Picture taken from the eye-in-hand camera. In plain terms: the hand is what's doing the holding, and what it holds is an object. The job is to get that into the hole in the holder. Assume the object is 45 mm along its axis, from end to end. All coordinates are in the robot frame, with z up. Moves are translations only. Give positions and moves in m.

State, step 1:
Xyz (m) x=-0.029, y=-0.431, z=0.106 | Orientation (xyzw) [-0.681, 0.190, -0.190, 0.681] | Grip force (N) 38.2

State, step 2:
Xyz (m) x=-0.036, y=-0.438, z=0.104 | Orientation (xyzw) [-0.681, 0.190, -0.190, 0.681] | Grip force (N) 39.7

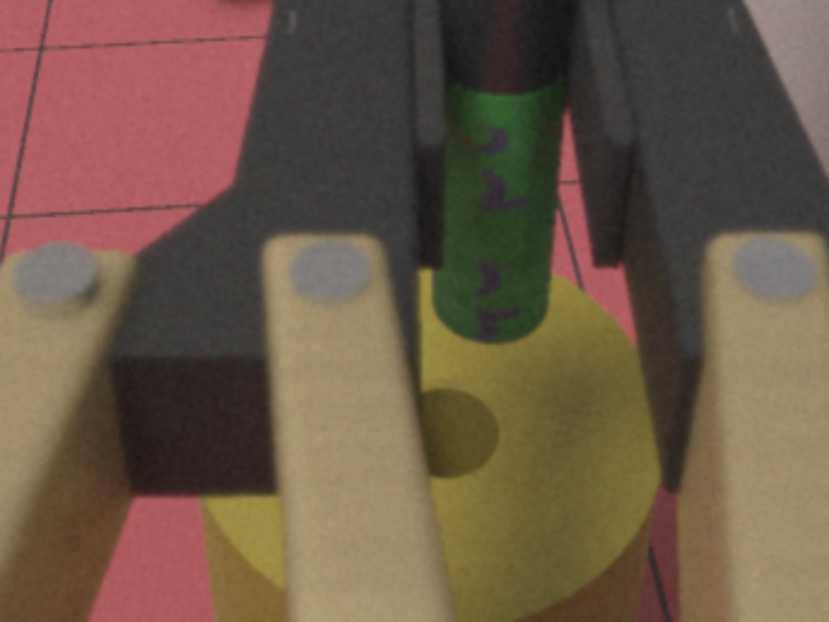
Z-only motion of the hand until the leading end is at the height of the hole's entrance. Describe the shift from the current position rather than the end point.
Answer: x=0.000, y=0.000, z=-0.025
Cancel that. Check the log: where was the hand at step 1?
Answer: x=-0.029, y=-0.431, z=0.106
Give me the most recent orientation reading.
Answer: [-0.681, 0.190, -0.190, 0.681]
